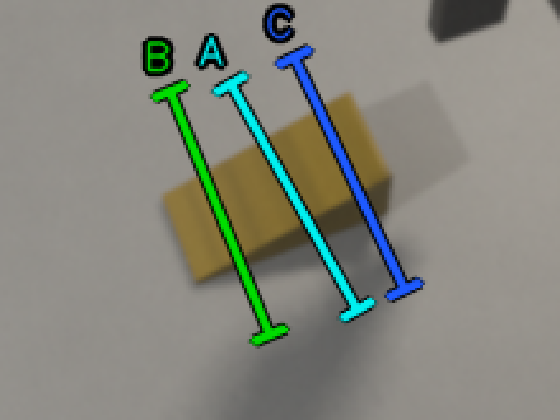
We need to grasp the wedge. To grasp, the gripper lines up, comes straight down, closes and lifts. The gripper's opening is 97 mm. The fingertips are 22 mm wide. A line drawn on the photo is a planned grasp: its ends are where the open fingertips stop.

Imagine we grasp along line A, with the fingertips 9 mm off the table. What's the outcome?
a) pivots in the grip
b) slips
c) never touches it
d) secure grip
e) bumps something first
d
